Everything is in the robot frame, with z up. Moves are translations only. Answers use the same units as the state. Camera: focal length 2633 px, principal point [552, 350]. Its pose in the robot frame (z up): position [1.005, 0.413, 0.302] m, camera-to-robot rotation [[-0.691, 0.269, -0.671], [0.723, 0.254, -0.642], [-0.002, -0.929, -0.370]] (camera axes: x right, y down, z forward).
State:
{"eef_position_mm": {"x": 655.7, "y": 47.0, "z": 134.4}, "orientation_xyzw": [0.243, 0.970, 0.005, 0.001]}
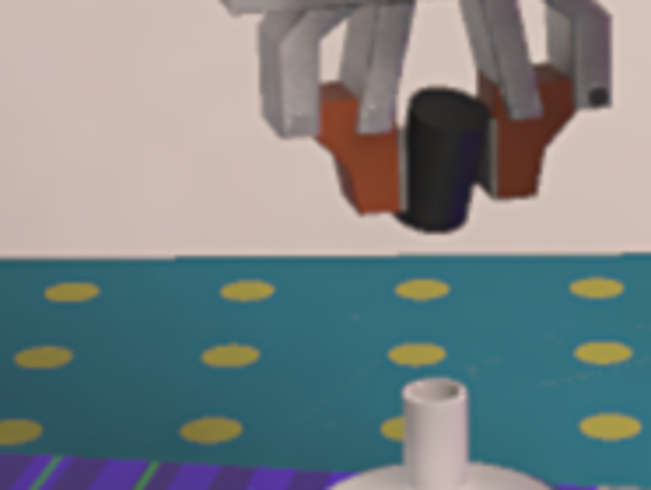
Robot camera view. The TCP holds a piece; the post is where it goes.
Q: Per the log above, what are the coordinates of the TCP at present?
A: {"x": 655.7, "y": 47.0, "z": 134.4}

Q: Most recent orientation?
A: [0.243, 0.970, 0.005, 0.001]
